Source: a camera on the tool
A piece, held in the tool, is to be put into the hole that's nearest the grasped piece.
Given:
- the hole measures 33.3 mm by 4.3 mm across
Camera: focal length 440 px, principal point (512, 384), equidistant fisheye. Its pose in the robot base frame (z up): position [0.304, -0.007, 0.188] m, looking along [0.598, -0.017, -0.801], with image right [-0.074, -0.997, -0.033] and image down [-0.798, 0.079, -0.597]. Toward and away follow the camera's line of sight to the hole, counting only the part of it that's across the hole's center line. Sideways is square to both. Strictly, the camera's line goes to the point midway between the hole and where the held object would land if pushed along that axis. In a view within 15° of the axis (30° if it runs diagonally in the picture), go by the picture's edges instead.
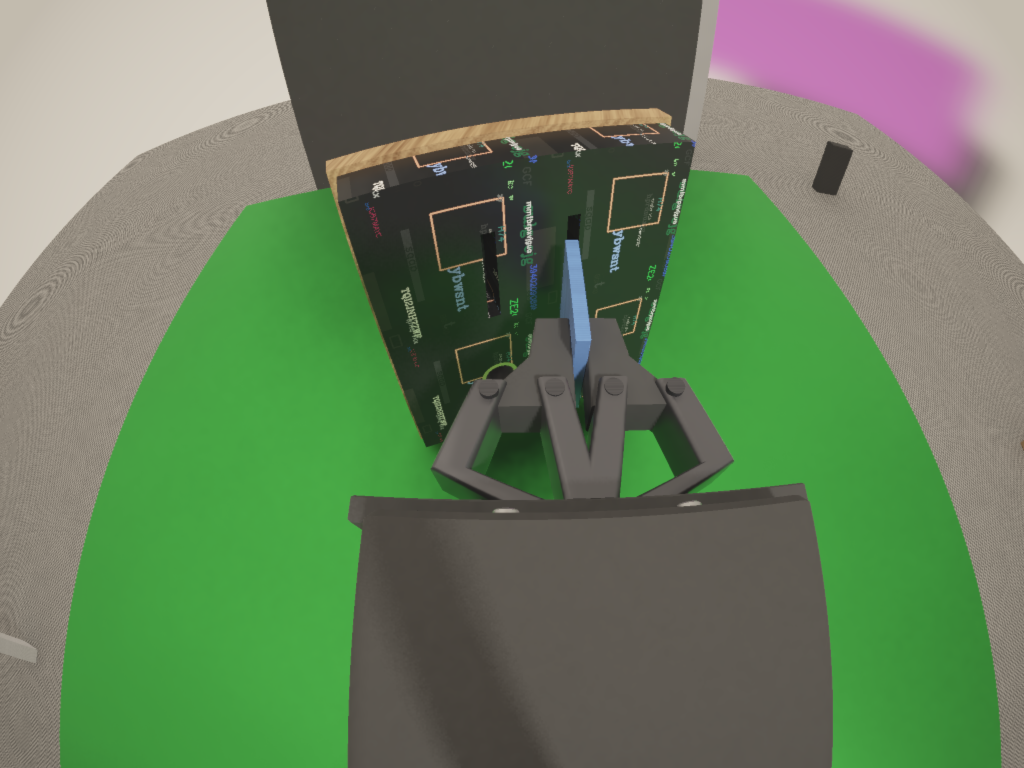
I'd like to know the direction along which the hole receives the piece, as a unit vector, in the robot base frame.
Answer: [0.96, 0.27, 0.00]
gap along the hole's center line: 8.2 mm
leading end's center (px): (568, 279)
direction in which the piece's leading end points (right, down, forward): [0.01, -0.85, 0.52]
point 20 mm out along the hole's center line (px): (600, 297)
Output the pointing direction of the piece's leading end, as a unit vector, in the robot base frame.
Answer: [0.99, -0.09, 0.09]
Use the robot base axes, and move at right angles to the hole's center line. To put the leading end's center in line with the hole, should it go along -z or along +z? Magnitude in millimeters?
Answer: +z, 1.2 mm
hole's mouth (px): (571, 258)
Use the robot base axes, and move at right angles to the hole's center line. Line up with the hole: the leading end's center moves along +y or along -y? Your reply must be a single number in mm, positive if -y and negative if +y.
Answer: 4.7
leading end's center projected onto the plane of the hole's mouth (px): (557, 264)
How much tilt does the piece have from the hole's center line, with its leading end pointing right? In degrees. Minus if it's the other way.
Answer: 20
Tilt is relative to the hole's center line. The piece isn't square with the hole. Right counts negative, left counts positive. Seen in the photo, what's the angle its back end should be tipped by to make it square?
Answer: -20°
